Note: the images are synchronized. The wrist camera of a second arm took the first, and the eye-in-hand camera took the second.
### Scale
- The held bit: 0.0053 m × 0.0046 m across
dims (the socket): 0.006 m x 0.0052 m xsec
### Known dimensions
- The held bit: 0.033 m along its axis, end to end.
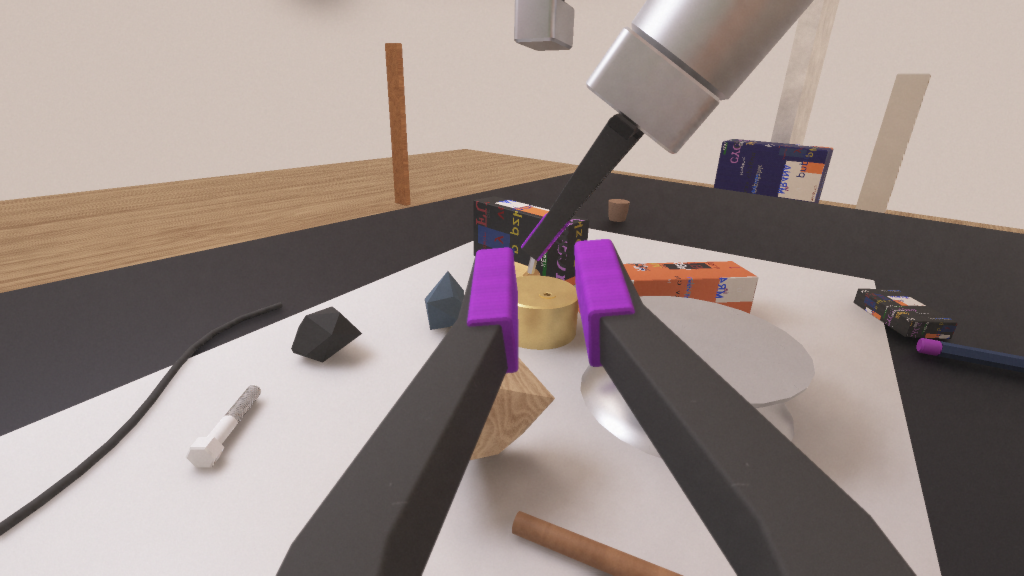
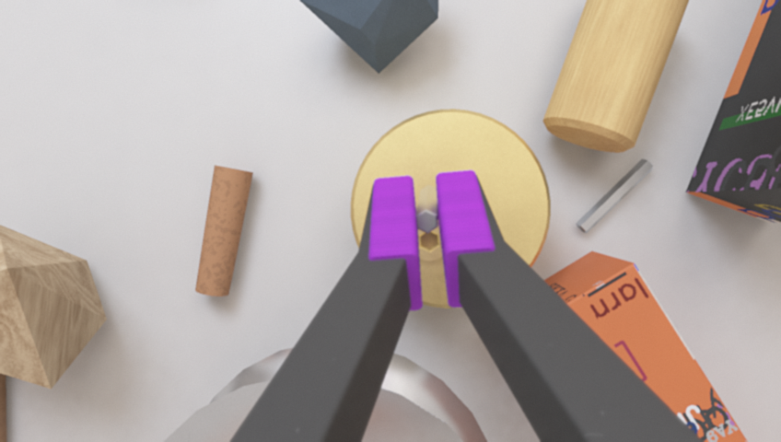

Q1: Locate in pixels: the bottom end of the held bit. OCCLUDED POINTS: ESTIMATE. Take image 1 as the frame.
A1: [530, 272]
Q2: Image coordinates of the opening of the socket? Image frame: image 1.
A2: [547, 294]
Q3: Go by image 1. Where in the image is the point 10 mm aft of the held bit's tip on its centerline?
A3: [533, 260]
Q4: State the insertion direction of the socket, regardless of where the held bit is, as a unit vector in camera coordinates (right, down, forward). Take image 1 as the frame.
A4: [-0.03, 0.92, 0.39]
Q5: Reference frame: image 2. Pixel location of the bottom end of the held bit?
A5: [429, 193]
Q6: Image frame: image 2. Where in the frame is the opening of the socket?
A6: [429, 240]
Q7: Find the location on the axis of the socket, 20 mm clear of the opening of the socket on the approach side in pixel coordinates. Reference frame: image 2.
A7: [430, 246]
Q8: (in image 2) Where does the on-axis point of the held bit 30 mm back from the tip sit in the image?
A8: [426, 219]
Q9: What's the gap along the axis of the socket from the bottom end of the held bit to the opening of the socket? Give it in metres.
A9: 0.014 m
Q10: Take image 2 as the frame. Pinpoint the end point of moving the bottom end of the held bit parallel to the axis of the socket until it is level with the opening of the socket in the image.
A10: [428, 194]
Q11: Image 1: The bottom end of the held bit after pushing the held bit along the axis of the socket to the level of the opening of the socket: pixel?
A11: [529, 290]
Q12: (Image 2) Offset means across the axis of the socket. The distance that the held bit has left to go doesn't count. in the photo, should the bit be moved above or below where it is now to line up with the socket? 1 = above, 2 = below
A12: 2
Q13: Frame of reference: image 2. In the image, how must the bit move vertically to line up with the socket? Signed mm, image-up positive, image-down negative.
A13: -14 mm
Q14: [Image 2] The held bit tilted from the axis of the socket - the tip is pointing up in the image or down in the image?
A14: up
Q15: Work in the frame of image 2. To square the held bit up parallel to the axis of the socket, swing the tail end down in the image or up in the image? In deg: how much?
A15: up, 11.6°
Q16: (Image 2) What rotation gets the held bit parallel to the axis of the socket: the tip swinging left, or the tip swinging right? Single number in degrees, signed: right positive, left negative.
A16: -1.7
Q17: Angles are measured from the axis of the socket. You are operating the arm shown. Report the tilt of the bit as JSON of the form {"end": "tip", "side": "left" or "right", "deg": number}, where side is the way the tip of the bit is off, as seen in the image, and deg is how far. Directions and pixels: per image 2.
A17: {"end": "tip", "side": "right", "deg": 1.7}
